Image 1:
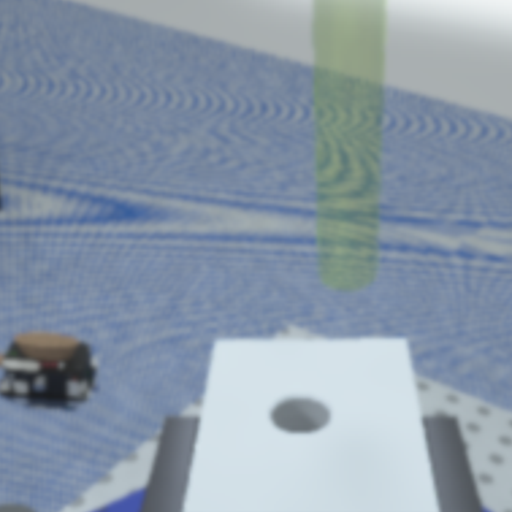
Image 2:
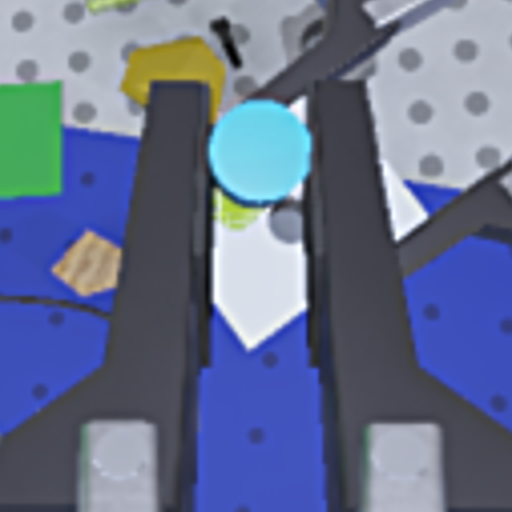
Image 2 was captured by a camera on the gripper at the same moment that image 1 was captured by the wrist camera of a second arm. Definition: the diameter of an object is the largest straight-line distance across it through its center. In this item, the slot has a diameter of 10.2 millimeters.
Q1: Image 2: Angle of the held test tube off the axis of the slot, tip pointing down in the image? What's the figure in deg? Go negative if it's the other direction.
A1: 0
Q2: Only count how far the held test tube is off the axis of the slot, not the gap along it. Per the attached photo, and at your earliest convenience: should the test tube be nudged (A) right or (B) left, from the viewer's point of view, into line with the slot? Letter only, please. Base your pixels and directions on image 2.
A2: A
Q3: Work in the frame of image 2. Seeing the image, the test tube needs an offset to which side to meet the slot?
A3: The right
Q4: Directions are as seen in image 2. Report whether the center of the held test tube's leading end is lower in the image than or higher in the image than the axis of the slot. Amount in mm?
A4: Higher, 1.2 mm
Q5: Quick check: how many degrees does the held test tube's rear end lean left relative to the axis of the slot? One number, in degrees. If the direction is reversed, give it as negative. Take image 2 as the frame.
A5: -3
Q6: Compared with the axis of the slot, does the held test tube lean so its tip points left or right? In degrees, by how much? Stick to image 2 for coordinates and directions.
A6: Left, 3°
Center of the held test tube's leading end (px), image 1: (347, 277)
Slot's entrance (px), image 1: (300, 413)
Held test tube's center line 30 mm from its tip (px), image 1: (349, 78)
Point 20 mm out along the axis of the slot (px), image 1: (299, 308)
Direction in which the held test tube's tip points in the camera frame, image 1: [0.04, 0.76, 0.64]
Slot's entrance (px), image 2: (291, 219)
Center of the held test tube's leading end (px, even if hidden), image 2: (237, 208)
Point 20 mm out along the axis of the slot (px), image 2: (293, 214)
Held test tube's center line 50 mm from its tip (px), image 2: (245, 187)
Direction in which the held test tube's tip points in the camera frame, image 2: [-0.01, 0.17, 0.99]
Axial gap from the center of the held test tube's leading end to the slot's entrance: 20.9 mm
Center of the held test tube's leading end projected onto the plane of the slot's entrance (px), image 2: (239, 214)
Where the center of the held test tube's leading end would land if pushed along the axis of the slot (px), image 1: (344, 384)
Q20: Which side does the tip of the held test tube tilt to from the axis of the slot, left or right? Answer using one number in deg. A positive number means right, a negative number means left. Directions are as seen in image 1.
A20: +1
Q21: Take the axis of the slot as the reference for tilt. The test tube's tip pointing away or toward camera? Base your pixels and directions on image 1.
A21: away
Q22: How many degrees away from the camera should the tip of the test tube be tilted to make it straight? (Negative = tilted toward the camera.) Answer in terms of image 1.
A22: -2°
